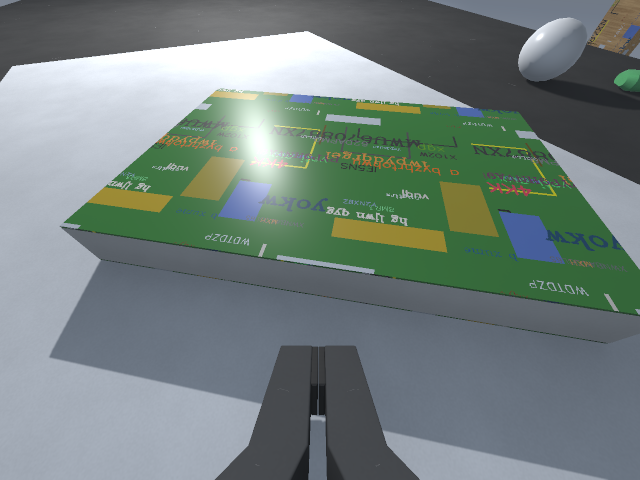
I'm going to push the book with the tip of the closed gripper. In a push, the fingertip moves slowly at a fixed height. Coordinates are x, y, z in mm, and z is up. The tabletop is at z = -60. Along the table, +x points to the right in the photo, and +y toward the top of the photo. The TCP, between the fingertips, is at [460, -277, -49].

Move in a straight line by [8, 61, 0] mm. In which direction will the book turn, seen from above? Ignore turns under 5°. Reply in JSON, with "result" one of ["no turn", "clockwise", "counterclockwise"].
{"result": "no turn"}
